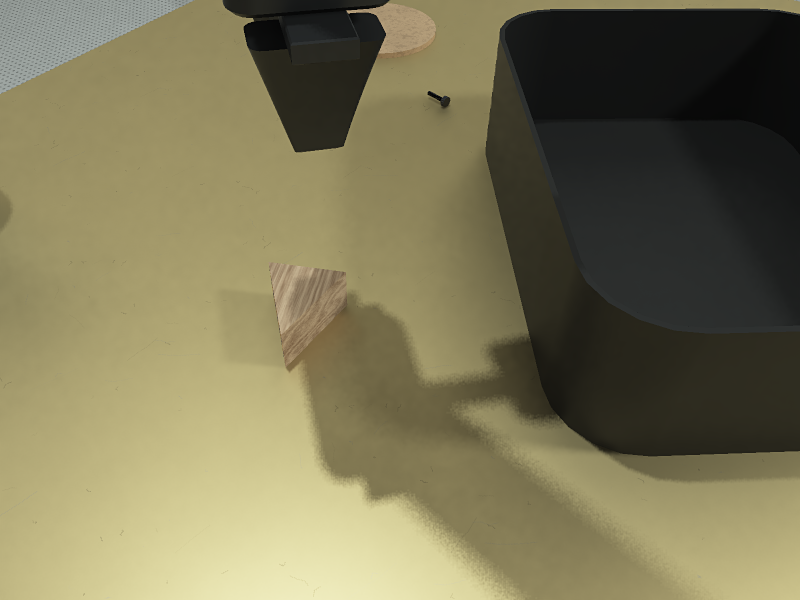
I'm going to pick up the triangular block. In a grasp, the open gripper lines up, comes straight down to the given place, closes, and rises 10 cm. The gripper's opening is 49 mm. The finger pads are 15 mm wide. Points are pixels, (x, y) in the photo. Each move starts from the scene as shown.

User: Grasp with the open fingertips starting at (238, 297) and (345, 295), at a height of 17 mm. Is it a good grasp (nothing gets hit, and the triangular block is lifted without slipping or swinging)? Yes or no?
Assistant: Yes

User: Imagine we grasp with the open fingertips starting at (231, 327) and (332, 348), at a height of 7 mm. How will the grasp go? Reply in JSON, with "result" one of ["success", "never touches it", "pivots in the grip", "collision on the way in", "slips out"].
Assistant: {"result": "success"}

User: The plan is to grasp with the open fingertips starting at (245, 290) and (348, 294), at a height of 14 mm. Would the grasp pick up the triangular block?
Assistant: Yes

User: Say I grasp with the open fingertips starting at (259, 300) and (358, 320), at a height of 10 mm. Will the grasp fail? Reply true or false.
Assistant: false

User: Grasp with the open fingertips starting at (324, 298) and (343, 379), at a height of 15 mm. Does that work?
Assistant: No.

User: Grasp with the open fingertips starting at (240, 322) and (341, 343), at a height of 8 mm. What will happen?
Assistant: It's held firmly, and lifts cleanly.

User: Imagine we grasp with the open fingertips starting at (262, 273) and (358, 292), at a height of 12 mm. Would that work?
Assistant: Yes.
